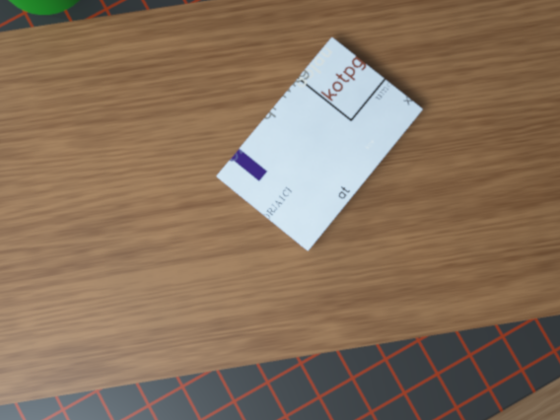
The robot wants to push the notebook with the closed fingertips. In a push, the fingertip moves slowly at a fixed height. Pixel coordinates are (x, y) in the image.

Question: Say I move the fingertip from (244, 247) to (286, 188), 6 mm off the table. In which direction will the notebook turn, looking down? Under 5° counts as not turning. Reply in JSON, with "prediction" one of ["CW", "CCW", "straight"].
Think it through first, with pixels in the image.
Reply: In the image, it goes mostly up.
The center of mass is at (320, 143).
The push's line passes through the center of mass.
Pushing up, through the center of mass, slides it with almost no turn.
Answer: {"prediction": "straight"}
